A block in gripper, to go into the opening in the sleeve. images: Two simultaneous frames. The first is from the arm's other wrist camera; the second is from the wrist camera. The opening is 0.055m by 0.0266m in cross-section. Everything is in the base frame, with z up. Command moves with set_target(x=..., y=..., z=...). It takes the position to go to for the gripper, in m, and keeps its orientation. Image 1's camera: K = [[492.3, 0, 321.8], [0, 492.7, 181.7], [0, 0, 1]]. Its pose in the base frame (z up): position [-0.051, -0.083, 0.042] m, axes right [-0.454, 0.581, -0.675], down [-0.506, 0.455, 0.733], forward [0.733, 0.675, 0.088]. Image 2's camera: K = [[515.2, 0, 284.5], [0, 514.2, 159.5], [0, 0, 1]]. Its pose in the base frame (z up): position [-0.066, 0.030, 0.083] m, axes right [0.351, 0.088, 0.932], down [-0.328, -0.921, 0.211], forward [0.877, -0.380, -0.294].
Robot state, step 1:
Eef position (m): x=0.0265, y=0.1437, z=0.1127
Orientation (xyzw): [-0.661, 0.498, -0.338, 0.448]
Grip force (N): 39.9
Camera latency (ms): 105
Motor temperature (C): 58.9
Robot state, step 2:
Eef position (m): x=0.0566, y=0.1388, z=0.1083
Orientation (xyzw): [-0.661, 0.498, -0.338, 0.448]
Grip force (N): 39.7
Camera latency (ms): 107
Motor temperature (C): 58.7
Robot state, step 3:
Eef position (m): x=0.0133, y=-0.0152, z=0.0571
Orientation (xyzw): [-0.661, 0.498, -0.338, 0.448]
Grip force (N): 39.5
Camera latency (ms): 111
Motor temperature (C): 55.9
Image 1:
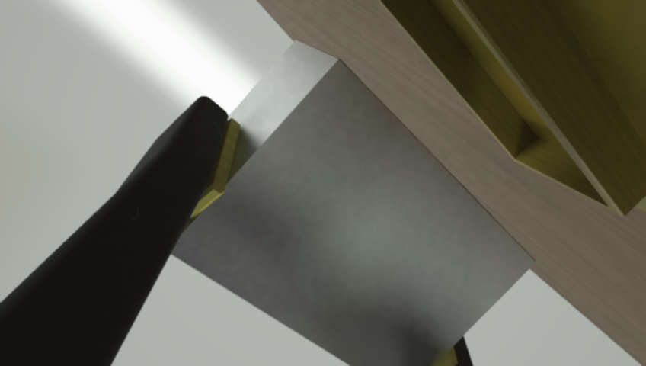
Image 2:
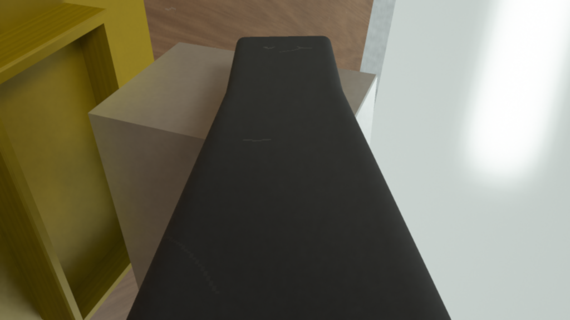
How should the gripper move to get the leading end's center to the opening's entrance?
set_target(x=0.0122, y=-0.0149, z=0.0417)

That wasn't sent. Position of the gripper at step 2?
x=0.0566, y=0.1388, z=0.1083
